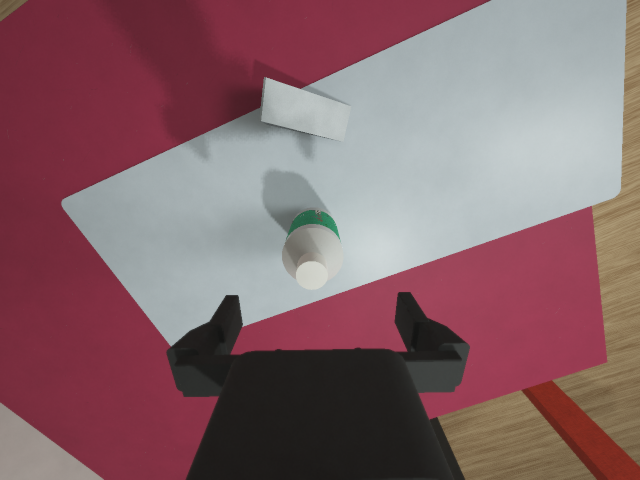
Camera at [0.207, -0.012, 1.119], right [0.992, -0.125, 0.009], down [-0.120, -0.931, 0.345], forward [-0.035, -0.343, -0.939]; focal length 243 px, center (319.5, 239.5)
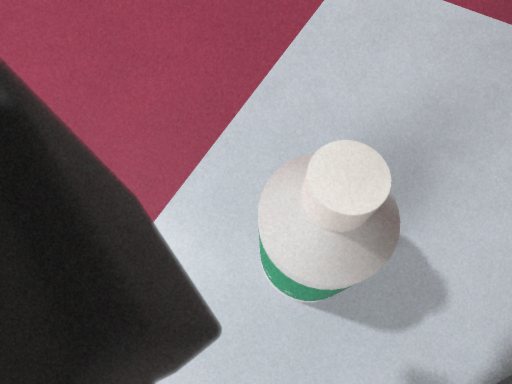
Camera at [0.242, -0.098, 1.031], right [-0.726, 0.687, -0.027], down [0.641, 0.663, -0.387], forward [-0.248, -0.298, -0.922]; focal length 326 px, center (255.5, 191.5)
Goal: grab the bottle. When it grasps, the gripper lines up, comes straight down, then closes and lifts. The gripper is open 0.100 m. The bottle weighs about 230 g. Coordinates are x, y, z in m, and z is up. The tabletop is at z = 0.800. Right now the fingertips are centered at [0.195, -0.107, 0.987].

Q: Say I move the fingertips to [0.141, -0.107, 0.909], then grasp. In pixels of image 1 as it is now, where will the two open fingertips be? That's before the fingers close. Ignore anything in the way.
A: [209, 266] and [314, 264]

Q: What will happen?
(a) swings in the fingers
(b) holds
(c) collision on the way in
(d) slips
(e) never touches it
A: c
